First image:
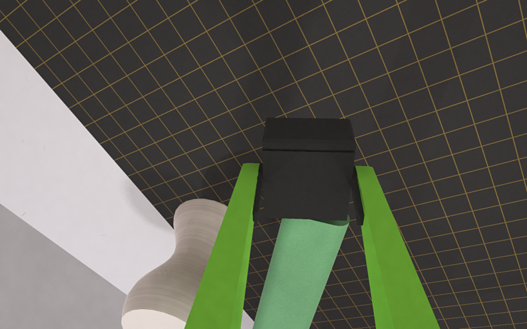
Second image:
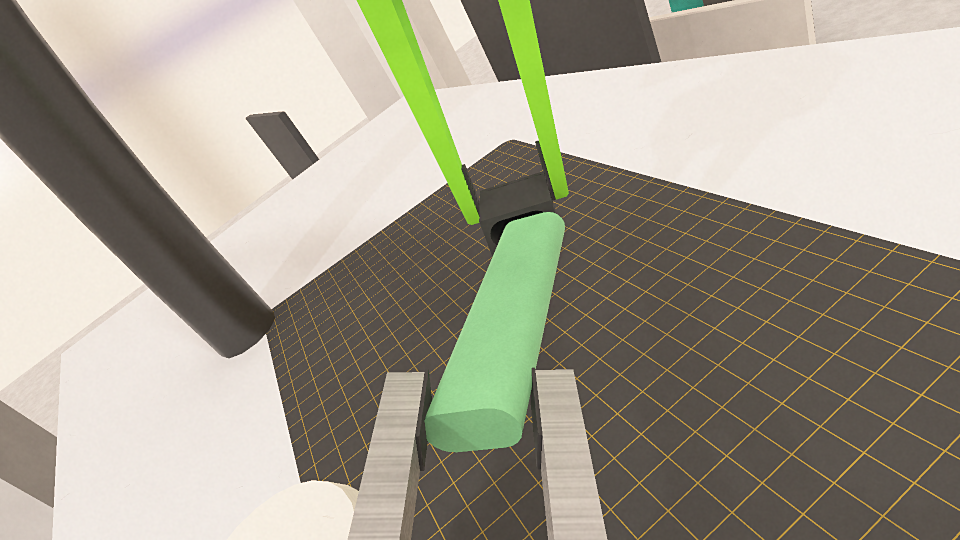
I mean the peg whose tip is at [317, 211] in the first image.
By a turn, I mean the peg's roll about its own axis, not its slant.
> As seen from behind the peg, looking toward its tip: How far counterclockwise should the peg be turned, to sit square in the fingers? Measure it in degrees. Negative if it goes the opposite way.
-20
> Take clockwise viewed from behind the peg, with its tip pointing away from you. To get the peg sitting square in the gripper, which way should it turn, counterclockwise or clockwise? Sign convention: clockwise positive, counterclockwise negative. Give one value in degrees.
20
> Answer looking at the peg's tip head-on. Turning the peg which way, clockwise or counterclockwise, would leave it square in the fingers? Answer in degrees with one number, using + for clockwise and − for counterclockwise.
-20
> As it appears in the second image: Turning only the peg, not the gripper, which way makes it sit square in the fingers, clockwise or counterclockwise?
clockwise
